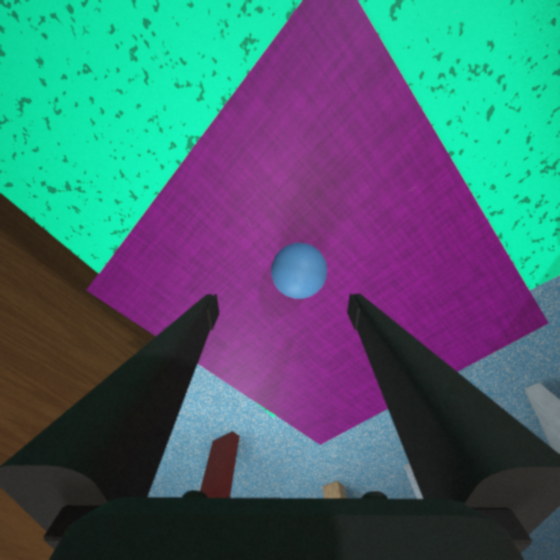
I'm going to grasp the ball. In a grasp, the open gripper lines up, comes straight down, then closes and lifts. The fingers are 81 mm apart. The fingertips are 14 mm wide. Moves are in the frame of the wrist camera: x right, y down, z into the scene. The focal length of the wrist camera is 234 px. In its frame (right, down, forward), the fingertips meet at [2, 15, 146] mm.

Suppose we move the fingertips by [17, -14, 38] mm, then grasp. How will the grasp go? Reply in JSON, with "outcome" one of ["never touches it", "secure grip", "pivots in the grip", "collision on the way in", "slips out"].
{"outcome": "slips out"}

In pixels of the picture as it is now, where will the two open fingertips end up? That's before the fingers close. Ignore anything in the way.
[252, 281] and [355, 280]

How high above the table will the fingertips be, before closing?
40 mm
